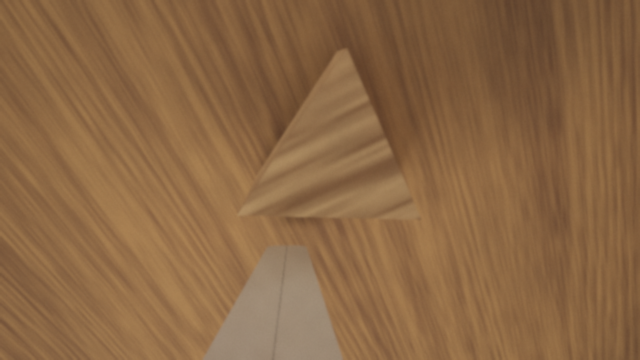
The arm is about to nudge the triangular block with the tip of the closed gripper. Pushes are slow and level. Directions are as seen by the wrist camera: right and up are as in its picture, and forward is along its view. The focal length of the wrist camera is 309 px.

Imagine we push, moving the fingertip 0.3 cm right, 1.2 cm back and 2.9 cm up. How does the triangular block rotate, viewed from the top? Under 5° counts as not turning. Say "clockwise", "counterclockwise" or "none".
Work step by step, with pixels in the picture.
The push goes from [287, 251] to [292, 170].
In the picture, it goes mostly up.
The center of mass is at [331, 151].
The push's line passes left of the center of mass.
Pushing up, left of the center of mass, turns it clockwise.
Answer: clockwise
